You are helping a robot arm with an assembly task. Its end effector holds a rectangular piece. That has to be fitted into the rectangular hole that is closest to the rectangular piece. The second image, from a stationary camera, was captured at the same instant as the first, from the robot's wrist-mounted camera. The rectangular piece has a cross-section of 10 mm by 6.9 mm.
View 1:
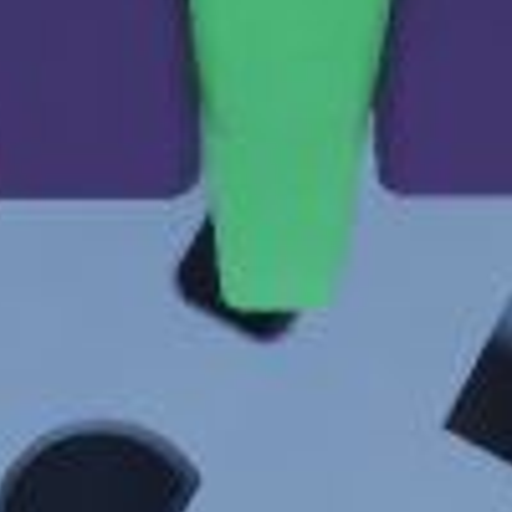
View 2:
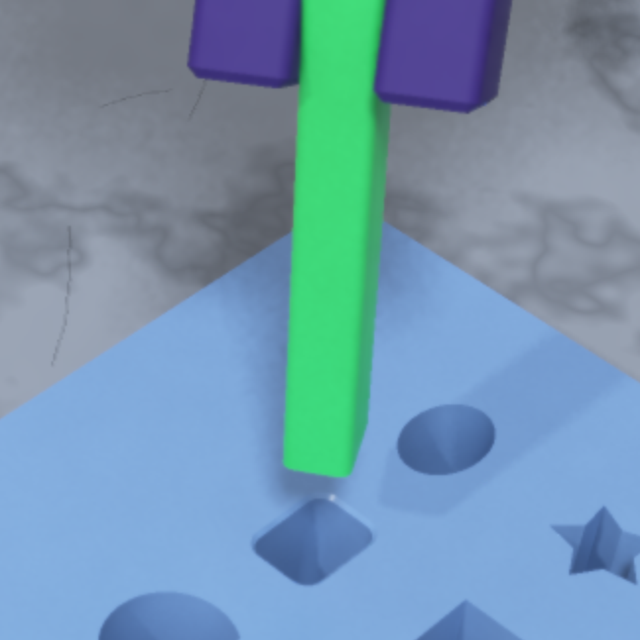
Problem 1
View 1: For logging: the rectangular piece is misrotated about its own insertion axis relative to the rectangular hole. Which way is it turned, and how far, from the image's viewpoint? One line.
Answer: counterclockwise 29 degrees
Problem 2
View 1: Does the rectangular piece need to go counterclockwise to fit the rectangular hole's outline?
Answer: No
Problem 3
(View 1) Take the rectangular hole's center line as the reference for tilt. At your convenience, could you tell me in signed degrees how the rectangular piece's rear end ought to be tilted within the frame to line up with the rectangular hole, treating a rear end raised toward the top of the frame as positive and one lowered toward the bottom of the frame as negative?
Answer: -4°
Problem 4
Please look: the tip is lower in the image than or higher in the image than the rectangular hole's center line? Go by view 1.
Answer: lower
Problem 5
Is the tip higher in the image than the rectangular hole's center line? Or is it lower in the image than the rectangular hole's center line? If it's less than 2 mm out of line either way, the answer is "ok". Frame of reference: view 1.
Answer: ok
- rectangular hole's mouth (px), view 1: x=263, y=241
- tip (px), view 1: x=279, y=225
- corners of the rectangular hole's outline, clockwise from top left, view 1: x=250, y=136, x=359, y=197, x=277, y=348, x=165, y=285
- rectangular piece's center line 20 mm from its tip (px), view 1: x=281, y=145
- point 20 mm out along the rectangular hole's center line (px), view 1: x=293, y=199
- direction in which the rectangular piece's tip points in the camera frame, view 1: [-0.03, 0.34, 0.94]
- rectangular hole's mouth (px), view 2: x=314, y=538
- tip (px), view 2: x=325, y=441
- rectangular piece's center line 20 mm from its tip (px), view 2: x=335, y=276
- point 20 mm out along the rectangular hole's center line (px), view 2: x=337, y=400
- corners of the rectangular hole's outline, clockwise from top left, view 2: x=247, y=543, x=321, y=489, x=380, y=532, x=307, y=588
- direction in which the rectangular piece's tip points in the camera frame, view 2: [0.02, 0.75, 0.66]
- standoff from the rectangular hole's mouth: 14.9 mm
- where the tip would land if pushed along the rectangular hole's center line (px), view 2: x=309, y=542
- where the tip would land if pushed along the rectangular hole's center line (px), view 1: x=258, y=254
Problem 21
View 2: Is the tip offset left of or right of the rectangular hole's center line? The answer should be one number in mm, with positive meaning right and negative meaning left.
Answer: -0.4
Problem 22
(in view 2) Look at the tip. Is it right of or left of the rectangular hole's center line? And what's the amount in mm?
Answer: 0.4 mm left
